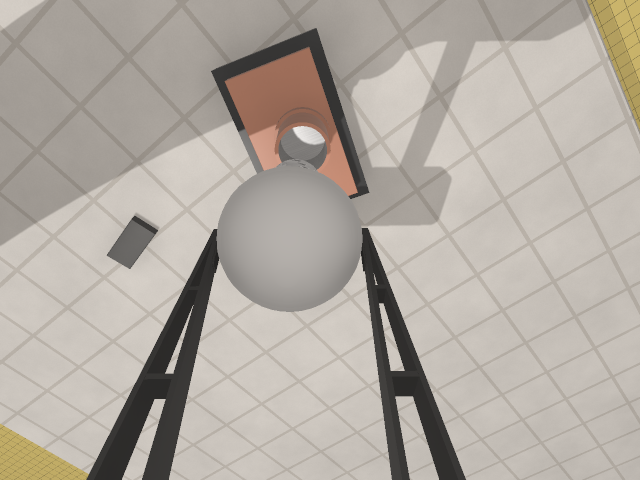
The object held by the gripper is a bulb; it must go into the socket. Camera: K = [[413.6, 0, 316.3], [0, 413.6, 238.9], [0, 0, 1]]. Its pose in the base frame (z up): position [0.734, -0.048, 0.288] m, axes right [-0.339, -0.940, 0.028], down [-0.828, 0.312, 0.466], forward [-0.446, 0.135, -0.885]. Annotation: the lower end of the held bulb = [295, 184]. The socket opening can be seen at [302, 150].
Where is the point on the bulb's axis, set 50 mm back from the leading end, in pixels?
[291, 230]
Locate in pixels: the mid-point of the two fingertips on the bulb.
[291, 233]
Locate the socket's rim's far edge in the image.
[301, 174]
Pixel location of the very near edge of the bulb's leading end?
[296, 160]
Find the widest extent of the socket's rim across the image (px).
49 px
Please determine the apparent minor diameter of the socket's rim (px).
48 px
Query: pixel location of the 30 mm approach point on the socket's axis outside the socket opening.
[302, 167]
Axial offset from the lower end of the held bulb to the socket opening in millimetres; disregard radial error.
36.4 mm
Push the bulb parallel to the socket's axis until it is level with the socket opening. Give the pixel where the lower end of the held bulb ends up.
[296, 161]
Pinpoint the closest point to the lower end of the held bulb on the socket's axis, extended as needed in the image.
[302, 172]
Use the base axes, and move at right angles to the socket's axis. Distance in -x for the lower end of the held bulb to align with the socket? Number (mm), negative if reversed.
-4.4
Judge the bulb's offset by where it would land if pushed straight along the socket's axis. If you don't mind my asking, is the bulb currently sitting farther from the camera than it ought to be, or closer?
farther
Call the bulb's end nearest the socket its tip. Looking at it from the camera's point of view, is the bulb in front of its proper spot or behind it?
behind
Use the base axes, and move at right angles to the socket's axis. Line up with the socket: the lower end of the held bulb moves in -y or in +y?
-y
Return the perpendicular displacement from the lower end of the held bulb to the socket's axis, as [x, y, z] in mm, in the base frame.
[4.4, -5.2, 0.0]
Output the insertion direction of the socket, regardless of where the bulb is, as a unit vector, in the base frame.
[0.00, 0.00, -1.00]
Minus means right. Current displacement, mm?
3.2 mm
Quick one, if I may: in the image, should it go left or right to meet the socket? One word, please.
right
